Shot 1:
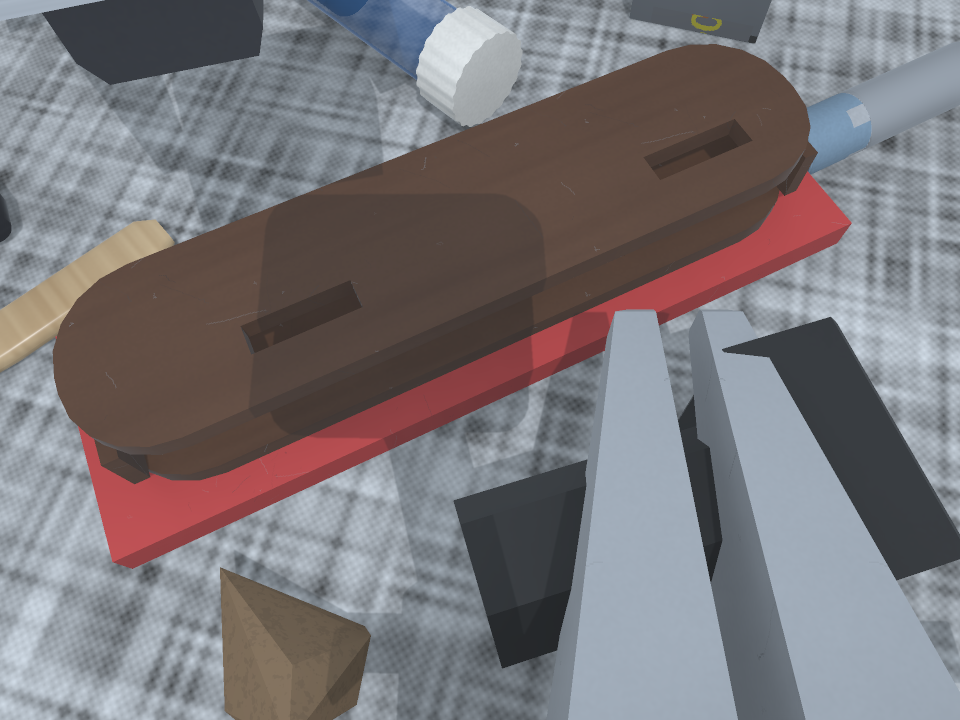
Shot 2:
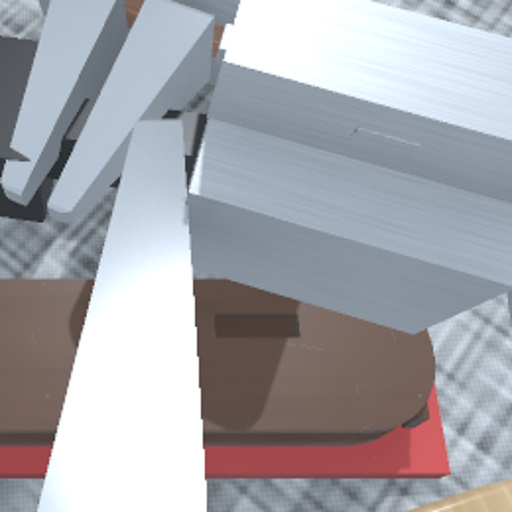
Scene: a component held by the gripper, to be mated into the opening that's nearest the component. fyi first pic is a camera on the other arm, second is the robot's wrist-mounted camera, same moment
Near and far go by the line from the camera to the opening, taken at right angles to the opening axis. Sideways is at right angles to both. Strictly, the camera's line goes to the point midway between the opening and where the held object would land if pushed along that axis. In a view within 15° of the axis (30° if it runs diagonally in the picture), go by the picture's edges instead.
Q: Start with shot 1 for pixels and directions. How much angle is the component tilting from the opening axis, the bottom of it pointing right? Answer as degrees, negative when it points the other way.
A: 0.8

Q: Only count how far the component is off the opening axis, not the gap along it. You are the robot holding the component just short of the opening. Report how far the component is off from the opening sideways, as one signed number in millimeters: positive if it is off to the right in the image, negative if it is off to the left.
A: +2.3 mm

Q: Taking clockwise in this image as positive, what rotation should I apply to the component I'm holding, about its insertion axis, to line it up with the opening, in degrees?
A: -16.7°

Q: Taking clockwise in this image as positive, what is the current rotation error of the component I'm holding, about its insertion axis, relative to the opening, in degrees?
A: +16.7°

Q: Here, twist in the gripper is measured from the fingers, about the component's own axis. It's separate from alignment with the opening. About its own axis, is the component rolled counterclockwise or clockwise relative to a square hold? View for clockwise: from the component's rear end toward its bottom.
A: Clockwise

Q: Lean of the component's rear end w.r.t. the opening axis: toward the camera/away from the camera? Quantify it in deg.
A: Away, 7.6°

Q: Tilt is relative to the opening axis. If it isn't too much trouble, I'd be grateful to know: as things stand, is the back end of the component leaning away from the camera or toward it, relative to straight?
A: Away

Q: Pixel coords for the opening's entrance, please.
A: (301, 316)

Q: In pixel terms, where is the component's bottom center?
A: (185, 59)

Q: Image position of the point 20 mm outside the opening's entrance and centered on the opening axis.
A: (267, 253)

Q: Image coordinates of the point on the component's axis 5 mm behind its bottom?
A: (162, 15)

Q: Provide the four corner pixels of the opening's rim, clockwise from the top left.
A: (240, 326), (350, 280), (362, 306), (251, 354)

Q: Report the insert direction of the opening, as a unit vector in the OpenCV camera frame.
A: [0.03, 0.42, 0.91]

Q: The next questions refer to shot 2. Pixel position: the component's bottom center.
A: (289, 230)

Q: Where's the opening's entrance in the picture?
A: (257, 325)

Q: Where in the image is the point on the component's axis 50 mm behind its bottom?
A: (373, 121)

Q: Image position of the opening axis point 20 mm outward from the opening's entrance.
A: (270, 298)

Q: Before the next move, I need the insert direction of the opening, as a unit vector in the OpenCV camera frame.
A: [0.00, 0.46, 0.89]

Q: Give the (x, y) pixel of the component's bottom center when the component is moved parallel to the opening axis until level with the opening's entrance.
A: (247, 323)

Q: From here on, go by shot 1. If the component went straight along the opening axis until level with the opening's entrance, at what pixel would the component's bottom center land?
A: (315, 314)

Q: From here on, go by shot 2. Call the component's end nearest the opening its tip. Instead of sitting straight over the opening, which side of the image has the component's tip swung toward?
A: Left
